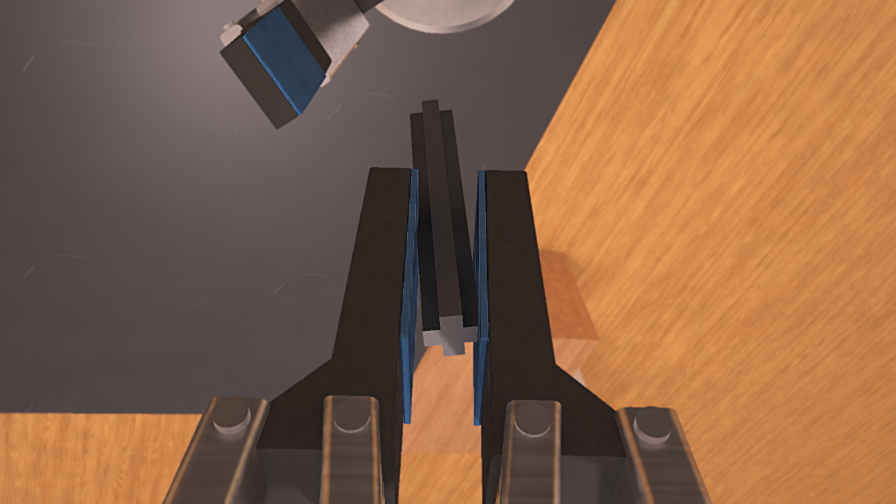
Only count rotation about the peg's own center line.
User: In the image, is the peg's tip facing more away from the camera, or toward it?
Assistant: Away

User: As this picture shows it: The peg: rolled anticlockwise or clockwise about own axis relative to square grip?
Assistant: Anticlockwise
